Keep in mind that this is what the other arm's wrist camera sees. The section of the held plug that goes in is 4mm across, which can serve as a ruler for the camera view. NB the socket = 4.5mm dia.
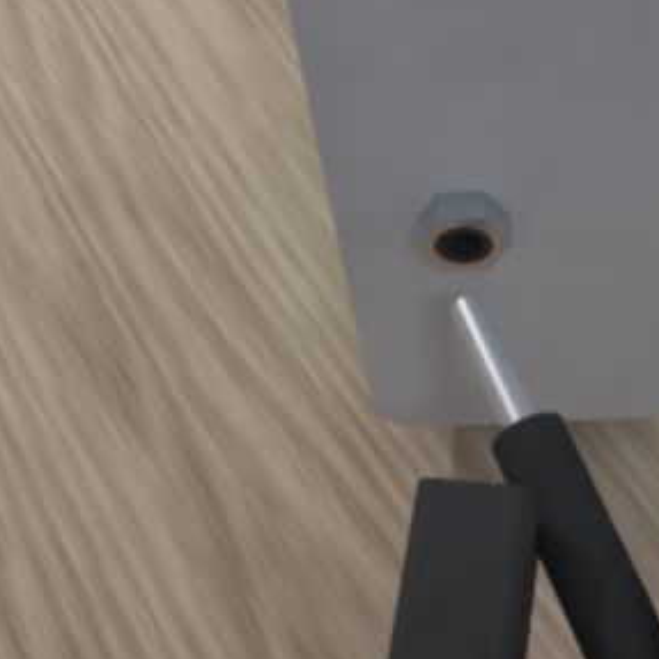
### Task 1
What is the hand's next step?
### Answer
Tilt the held plug's tail end 20.7° left, pivoting on its tip. Move the held plug 2.9 mm to the near side. Then push it straight in.
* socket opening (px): (463, 245)
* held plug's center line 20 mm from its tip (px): (535, 451)
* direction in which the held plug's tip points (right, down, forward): [-0.40, -0.73, 0.55]
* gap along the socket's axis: 5.6 mm
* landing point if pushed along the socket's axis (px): (465, 261)
